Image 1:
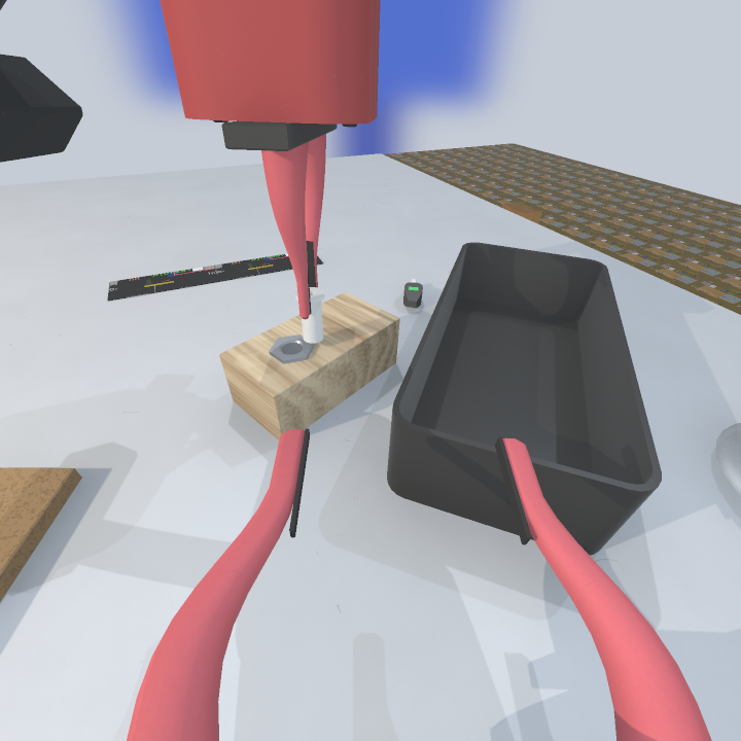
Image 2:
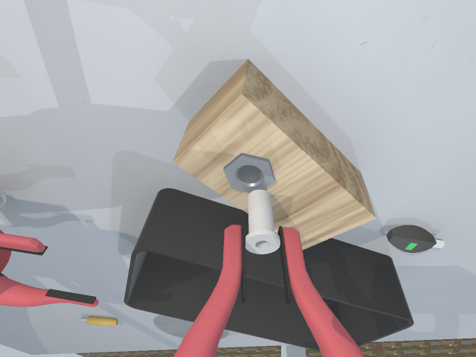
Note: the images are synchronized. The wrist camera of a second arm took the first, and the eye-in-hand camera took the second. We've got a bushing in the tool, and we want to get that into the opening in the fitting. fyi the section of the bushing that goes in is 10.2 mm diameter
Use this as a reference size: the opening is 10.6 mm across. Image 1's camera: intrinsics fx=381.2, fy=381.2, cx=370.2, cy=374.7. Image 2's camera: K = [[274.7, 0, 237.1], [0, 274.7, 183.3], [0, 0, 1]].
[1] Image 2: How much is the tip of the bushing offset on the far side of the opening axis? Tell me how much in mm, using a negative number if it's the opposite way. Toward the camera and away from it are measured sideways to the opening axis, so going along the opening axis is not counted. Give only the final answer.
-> 10.4

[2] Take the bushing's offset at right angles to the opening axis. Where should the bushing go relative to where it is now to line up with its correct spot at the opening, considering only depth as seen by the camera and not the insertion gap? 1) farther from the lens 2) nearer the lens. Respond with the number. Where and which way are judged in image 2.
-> 2

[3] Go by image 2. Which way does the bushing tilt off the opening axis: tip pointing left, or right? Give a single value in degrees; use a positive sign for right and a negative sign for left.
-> -5

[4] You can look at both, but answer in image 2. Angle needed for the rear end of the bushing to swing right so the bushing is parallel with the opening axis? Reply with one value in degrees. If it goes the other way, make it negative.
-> -5

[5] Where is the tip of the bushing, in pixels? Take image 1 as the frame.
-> [313, 338]

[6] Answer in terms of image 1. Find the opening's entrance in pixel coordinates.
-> [291, 347]

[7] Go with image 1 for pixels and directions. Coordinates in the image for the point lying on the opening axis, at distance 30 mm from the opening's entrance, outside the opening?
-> [284, 293]

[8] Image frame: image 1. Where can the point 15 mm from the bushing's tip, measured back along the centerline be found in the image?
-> [311, 311]

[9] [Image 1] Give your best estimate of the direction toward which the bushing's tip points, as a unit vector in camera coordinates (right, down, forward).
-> [-0.02, 0.81, 0.58]

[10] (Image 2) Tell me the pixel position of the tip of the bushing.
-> [259, 197]

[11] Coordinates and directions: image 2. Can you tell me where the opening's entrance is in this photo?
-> [249, 176]

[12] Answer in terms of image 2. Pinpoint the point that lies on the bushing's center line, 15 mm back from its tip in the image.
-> [261, 224]

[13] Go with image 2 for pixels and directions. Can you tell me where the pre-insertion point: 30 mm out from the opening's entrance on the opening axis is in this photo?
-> [243, 234]

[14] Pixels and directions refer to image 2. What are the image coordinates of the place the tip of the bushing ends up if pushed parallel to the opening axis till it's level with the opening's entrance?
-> [259, 193]

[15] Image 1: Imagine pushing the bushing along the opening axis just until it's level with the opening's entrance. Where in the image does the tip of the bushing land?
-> [313, 341]
